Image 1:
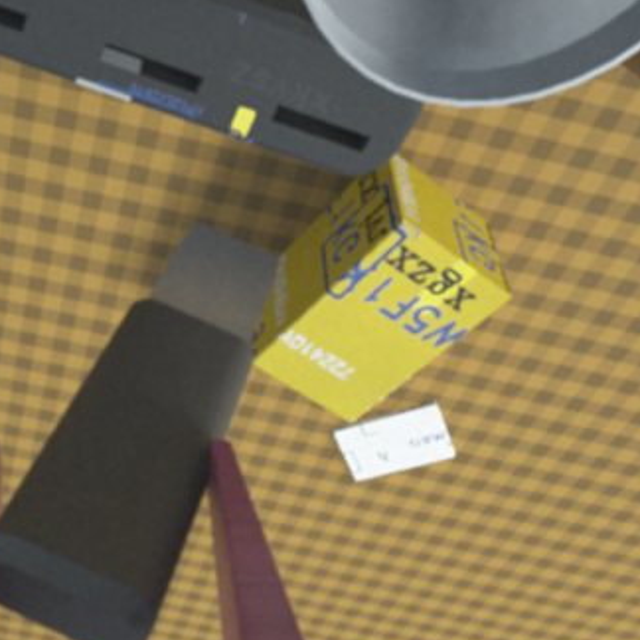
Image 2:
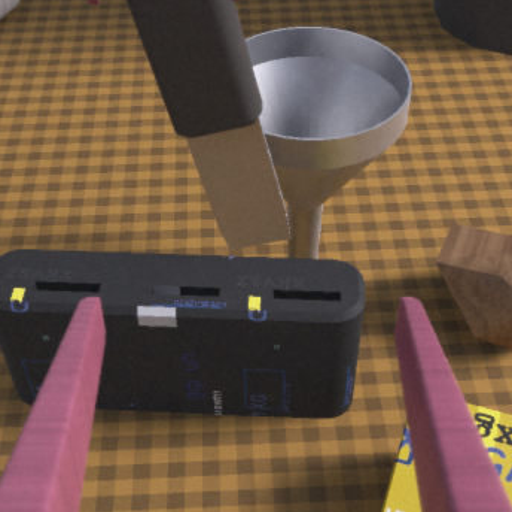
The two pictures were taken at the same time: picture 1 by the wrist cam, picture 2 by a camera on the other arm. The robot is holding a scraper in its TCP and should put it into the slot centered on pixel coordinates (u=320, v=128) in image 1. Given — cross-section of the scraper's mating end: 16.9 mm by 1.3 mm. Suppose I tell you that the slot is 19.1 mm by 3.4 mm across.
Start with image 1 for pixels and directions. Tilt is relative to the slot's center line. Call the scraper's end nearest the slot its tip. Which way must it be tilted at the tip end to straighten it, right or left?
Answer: left

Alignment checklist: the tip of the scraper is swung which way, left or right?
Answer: right

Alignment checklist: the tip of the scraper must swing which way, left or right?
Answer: left

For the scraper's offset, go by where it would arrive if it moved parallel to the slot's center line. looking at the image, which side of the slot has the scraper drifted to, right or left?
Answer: left

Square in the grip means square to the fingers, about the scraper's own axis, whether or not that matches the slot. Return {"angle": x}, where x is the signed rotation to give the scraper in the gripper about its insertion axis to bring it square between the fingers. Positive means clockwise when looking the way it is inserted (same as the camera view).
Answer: {"angle": -17}

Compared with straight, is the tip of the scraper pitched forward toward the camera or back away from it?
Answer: The tip is pitched back away from the camera.

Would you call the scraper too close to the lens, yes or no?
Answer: No

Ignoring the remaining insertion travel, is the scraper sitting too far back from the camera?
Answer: Yes.

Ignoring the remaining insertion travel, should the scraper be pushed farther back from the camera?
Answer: No.

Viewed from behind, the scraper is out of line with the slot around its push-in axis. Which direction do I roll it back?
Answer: Clockwise

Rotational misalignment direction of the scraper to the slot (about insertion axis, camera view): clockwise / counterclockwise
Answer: counterclockwise

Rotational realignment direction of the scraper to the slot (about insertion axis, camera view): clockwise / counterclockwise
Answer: clockwise
